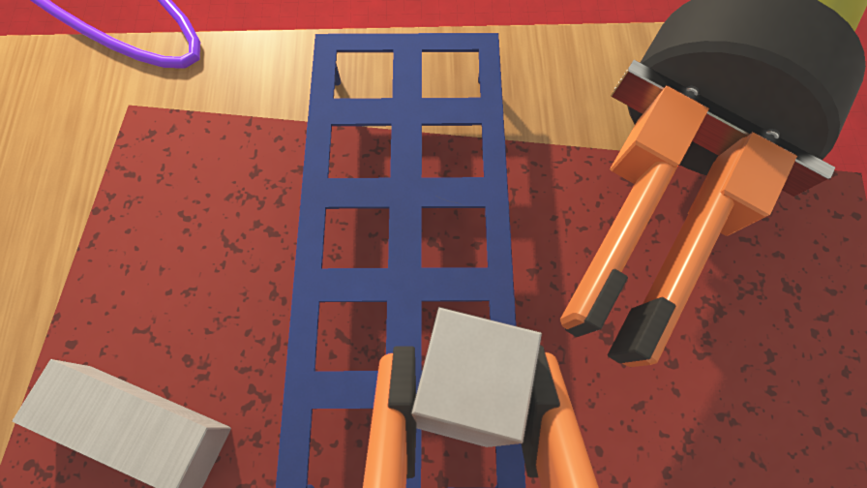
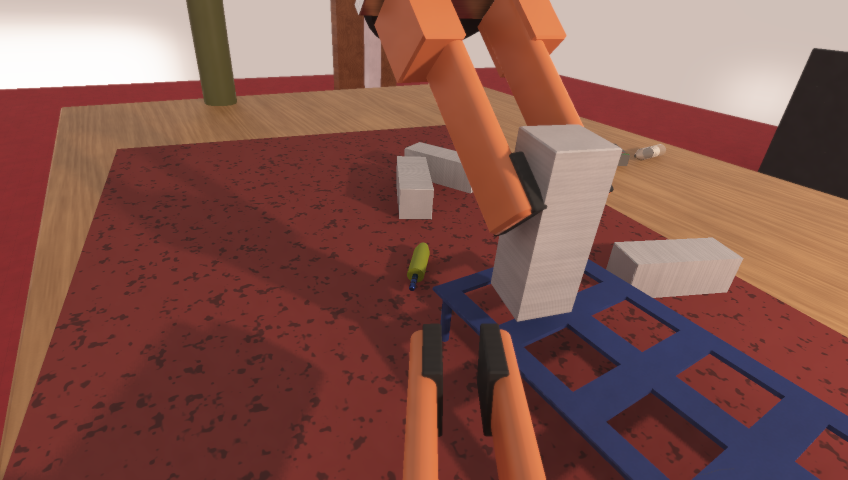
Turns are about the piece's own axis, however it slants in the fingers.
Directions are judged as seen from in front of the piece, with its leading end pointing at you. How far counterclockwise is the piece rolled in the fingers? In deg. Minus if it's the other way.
15
